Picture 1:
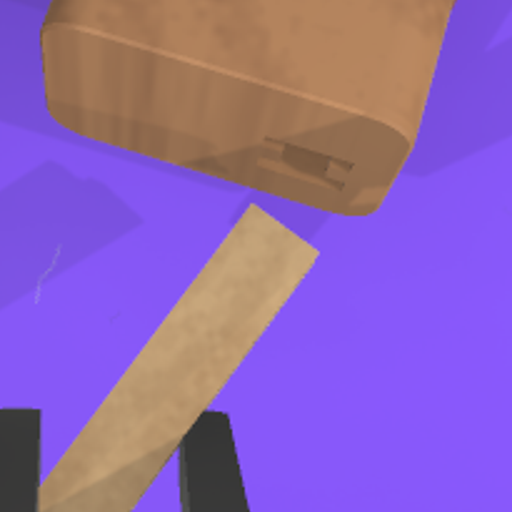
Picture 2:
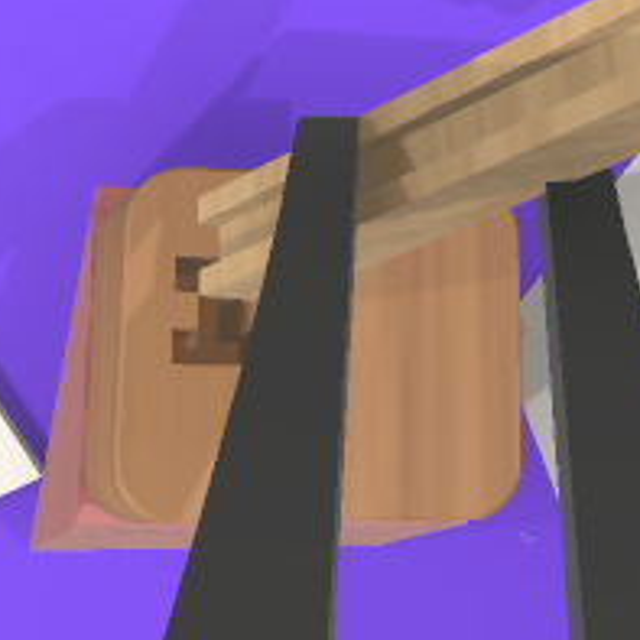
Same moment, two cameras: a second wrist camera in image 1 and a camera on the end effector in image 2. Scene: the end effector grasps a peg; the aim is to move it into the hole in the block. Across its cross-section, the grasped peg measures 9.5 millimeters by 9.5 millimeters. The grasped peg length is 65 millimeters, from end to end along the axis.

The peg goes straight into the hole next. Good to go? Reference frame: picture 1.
No. Tilt the peg's rear end 20 degrees right and 9 degrees towards the camera, pivoting on its leading end. Move the peg 5 mm towards the camera. Then guide it straight in.
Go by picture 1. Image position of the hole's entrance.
(303, 164)
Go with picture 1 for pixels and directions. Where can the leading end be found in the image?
(284, 233)
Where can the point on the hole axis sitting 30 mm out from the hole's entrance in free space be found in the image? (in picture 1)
(230, 411)
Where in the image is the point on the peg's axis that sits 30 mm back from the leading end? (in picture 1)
(130, 440)
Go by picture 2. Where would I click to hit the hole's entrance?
(224, 311)
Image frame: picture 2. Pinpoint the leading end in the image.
(240, 251)
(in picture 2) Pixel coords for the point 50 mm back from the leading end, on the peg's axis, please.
(570, 99)
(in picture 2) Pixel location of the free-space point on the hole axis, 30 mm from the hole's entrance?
(299, 280)
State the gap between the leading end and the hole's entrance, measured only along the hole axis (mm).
7 mm
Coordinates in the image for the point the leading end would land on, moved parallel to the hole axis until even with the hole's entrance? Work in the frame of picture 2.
(224, 259)
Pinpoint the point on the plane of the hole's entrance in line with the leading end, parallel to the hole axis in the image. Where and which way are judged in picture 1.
(300, 178)
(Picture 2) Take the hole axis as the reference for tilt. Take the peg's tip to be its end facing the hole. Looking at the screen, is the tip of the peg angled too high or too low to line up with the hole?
Too low
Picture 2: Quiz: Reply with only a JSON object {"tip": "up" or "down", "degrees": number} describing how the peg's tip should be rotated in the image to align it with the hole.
{"tip": "up", "degrees": 9}
